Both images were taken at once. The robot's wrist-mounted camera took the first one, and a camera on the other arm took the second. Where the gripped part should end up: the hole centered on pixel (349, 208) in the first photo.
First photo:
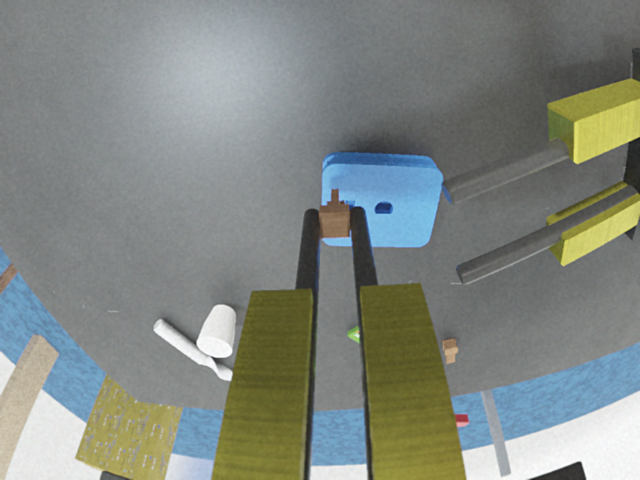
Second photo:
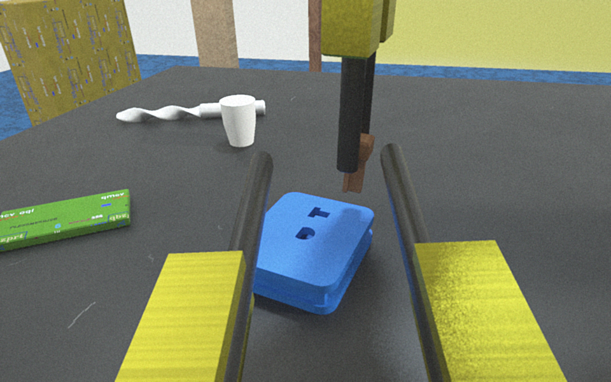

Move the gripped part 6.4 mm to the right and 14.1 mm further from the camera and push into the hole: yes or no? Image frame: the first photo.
No. Tilt the gripped part's rear end 4 degrees further from the camera, pivoting on its leading end. Turn it 5 degrees clockwise, as seen from its rear end. Then make that move, and guide it straight in.
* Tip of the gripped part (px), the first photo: (335, 196)
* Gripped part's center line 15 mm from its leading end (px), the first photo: (335, 211)
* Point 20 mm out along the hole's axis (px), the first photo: (351, 231)
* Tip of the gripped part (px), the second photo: (352, 190)
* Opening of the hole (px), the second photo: (319, 213)
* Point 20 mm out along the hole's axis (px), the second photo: (319, 176)
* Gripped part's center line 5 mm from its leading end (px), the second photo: (353, 181)
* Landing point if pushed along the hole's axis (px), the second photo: (351, 211)
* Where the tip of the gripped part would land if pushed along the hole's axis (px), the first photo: (335, 184)
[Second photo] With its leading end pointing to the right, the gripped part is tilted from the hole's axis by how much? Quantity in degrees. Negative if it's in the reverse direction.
-4
